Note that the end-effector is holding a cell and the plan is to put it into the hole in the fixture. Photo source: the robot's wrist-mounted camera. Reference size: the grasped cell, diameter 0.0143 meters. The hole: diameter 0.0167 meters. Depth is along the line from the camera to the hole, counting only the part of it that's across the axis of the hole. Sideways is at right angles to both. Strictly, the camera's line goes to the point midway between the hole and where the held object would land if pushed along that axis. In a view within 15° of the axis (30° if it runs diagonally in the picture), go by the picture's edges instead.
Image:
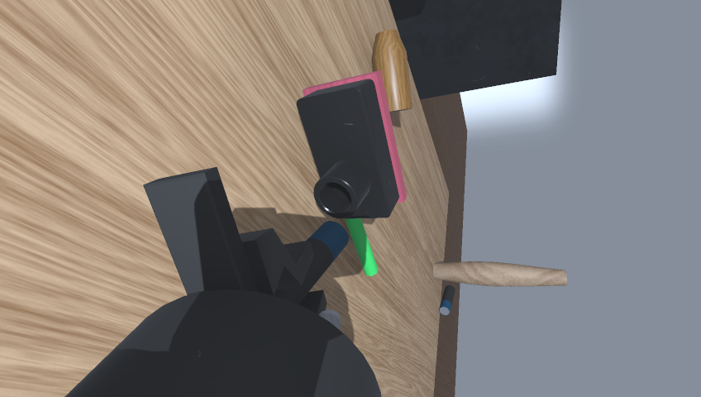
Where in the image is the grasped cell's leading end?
[335, 234]
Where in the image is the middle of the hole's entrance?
[334, 198]
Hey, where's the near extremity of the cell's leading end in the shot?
[342, 225]
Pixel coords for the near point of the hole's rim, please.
[343, 187]
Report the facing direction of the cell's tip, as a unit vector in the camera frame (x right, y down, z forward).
[0.44, -0.45, 0.78]
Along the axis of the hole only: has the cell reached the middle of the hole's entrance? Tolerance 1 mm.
No
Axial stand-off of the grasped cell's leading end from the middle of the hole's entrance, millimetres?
13 mm
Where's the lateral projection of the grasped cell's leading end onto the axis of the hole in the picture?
[322, 212]
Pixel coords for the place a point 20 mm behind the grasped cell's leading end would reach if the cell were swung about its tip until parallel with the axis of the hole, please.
[314, 262]
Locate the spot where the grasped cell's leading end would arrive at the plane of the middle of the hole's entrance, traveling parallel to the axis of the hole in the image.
[345, 219]
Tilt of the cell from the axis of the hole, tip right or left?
Right
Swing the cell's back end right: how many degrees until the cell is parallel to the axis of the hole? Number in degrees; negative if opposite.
4.6
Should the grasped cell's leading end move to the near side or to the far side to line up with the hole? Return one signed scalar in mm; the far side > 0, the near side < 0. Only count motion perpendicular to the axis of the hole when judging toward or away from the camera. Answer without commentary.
-6
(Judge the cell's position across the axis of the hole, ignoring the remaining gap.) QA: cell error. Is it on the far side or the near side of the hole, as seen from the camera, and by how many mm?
Far side, 6 mm
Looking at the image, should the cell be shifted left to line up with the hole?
Yes
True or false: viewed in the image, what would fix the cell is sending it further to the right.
False
